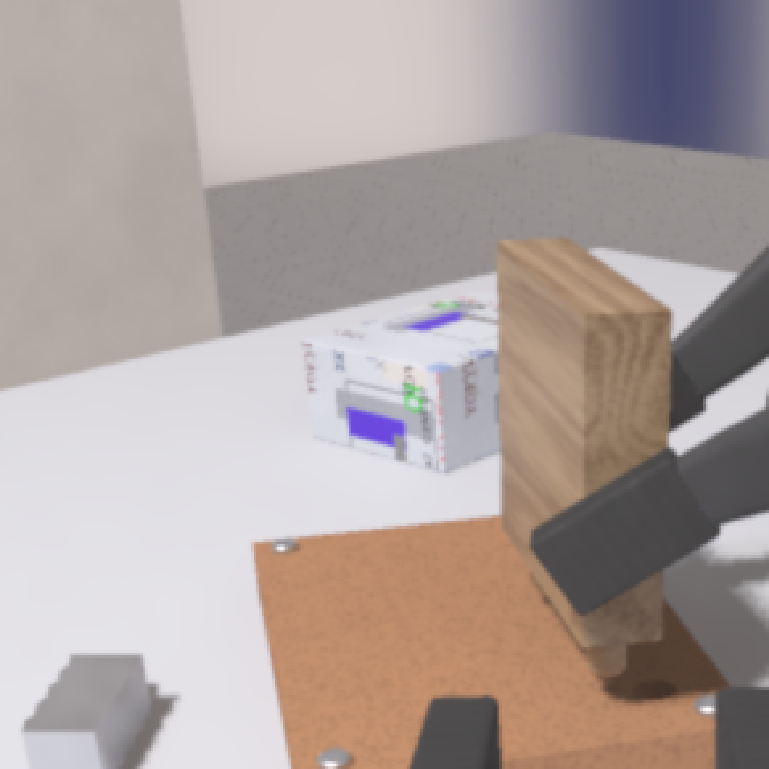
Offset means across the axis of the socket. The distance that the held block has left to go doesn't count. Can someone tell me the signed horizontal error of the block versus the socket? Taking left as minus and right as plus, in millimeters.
-7.6 mm
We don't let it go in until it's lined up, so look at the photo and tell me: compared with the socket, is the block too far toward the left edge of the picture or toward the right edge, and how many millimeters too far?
Toward the left edge, 7.6 mm
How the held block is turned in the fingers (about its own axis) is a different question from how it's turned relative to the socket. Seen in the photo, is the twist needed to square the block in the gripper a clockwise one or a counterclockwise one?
It's a clockwise twist.
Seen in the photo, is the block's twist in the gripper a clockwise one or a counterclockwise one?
It's a counterclockwise twist.
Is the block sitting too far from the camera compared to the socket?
No
